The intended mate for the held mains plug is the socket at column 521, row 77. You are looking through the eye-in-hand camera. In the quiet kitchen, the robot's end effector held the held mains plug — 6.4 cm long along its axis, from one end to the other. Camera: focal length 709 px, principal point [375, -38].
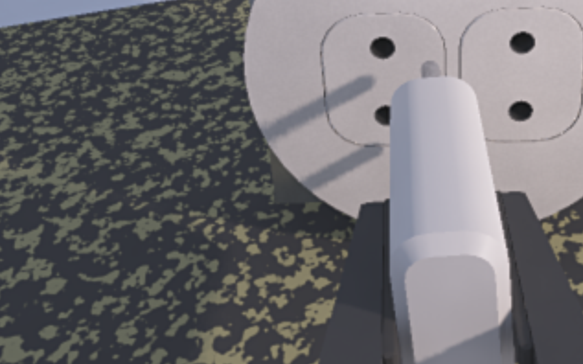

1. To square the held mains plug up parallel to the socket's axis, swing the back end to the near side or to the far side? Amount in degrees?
0°
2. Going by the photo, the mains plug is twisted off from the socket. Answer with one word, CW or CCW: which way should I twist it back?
CW
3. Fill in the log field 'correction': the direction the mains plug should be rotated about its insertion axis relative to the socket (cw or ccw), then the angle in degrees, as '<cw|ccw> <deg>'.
cw 3
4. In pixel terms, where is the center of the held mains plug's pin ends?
[433, 103]
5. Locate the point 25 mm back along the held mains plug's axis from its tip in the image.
[440, 172]
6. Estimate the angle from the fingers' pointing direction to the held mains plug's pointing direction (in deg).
0
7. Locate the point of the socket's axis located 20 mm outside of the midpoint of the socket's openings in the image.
[537, 126]
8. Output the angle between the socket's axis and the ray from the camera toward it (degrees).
32
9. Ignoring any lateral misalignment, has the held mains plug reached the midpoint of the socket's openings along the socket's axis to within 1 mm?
no
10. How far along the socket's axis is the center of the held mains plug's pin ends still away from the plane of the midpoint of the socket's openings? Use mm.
8 mm
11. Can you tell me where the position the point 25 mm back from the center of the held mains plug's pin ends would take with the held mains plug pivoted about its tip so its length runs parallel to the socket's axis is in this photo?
[440, 172]
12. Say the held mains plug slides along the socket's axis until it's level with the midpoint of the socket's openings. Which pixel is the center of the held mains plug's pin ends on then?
[431, 84]
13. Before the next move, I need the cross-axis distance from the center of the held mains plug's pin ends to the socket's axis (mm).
22
